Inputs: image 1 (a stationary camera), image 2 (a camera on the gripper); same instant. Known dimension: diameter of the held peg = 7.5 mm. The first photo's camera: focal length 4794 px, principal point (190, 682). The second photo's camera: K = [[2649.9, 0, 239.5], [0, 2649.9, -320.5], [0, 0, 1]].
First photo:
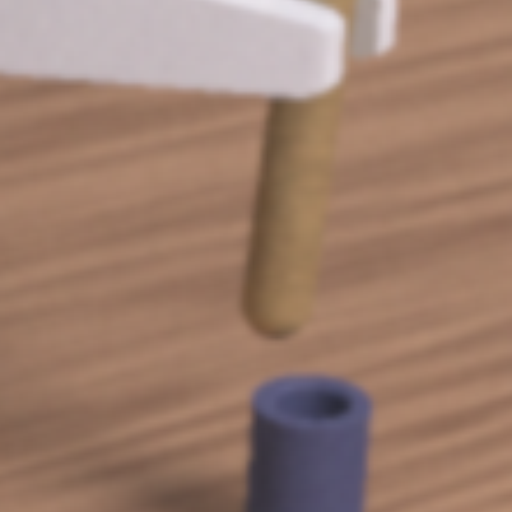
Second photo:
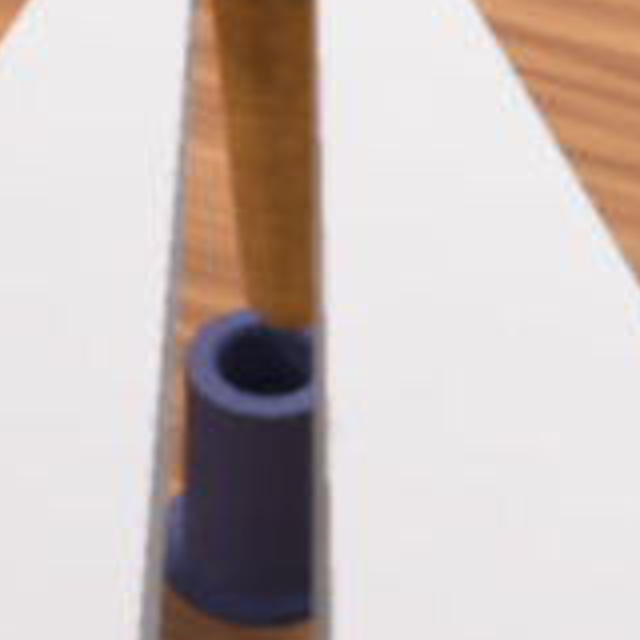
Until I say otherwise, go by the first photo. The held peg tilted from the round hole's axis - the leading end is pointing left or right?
Left
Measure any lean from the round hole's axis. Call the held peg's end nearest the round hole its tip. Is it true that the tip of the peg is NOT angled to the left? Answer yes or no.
no
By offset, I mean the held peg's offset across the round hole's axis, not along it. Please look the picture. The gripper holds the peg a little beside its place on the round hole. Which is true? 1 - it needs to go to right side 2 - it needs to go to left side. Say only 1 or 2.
1
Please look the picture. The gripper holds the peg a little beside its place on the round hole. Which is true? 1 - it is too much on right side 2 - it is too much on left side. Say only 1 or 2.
2
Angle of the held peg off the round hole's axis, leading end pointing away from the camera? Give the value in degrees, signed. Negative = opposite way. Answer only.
-5
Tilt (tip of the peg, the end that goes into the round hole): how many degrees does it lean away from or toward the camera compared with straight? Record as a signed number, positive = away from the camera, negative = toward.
-5°
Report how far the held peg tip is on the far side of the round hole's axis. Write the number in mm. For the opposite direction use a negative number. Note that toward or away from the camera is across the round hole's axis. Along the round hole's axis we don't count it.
0
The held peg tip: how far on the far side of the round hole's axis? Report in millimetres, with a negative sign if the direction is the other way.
0
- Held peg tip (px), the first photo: (272, 336)
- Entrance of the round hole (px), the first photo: (312, 401)
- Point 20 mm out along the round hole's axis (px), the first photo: (324, 225)
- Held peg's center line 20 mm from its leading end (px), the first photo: (298, 152)
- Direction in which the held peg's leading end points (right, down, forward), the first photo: [-0.12, 0.90, 0.42]
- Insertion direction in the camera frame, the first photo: [-0.05, 0.86, 0.50]
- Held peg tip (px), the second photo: (296, 319)
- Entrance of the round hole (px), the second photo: (267, 359)
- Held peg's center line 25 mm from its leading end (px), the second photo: (267, 25)
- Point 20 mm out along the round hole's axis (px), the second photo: (274, 139)
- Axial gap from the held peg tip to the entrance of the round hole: 7 mm
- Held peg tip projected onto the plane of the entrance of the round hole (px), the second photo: (293, 396)
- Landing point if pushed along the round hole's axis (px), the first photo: (268, 397)
